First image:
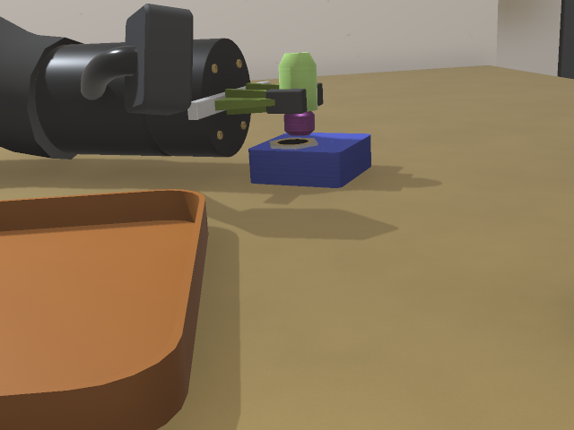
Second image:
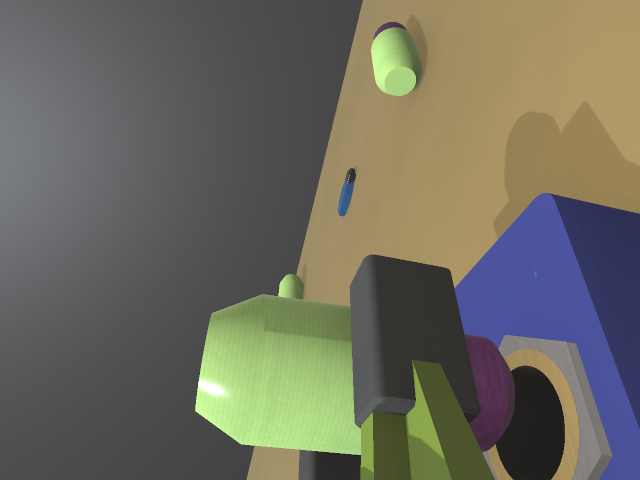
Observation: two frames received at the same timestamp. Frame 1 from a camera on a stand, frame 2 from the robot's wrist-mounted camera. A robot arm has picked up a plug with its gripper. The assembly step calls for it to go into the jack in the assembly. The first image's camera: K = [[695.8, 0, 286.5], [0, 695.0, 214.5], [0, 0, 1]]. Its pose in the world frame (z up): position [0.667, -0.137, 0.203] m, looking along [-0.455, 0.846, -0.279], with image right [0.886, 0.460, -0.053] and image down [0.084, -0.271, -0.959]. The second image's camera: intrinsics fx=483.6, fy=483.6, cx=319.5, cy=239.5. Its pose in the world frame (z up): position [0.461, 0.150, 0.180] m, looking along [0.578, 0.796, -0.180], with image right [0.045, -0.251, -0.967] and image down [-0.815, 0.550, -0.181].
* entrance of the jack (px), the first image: (292, 141)
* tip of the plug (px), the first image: (299, 134)
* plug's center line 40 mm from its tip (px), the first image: (297, 63)
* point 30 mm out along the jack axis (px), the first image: (290, 89)
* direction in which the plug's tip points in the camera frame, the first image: [0.04, 0.97, 0.24]
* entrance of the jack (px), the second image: (525, 424)
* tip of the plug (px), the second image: (493, 393)
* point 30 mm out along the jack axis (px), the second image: (341, 401)
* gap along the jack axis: 4.4 mm
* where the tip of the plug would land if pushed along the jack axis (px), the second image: (517, 397)
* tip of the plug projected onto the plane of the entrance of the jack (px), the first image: (300, 141)
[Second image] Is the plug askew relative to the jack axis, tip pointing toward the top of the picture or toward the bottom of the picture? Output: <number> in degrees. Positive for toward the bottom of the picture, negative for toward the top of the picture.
-1.1
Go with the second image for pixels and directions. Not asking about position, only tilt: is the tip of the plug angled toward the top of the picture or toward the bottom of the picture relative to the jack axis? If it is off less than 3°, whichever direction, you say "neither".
neither
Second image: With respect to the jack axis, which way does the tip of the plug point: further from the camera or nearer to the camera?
nearer
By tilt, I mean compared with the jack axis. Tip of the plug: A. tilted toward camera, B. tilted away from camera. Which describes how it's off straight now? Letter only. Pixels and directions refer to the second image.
A
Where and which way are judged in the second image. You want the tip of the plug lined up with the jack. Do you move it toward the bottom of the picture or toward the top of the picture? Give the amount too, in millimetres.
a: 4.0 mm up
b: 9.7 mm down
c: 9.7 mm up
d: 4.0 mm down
d
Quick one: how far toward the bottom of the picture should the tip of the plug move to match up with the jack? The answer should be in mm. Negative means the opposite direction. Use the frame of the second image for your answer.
4.0
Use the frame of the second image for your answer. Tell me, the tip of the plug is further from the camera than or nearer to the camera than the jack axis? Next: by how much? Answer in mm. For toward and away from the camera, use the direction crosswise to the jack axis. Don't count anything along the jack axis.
further, 2.0 mm
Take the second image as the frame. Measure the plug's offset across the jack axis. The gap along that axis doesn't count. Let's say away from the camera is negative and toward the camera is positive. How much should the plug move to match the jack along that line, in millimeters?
+2.0 mm
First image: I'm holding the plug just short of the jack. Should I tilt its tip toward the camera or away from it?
Away from the camera.
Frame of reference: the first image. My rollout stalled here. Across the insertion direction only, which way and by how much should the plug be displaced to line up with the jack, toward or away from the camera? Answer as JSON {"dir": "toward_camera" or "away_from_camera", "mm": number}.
{"dir": "away_from_camera", "mm": 1.5}
